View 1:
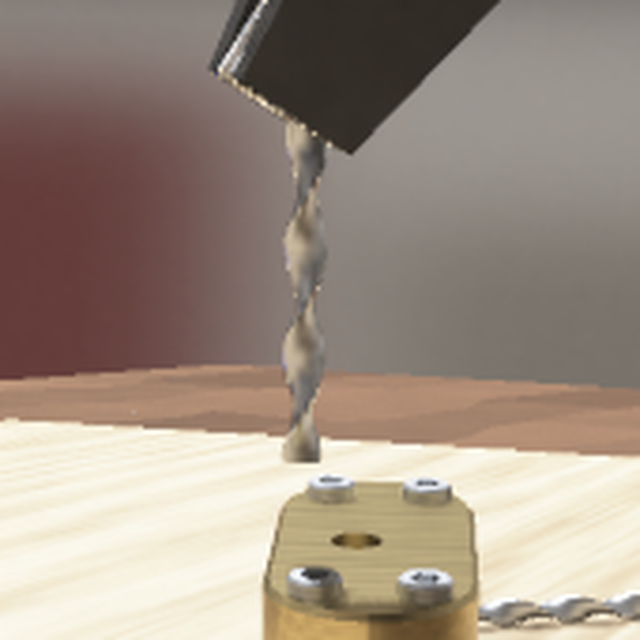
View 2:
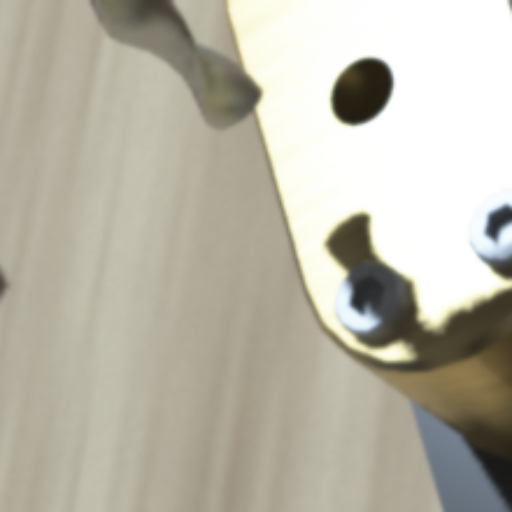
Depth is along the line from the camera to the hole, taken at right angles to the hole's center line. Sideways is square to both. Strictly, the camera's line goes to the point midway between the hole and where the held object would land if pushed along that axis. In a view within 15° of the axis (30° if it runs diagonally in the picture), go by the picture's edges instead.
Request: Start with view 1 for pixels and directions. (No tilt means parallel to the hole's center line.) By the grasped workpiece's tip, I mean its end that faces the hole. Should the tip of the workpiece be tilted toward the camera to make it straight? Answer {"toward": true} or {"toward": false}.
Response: {"toward": false}
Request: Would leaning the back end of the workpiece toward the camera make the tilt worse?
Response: No
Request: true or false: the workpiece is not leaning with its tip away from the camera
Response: true
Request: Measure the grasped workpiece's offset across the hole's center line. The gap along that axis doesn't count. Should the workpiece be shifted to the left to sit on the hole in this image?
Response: No
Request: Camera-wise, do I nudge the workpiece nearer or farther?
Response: farther
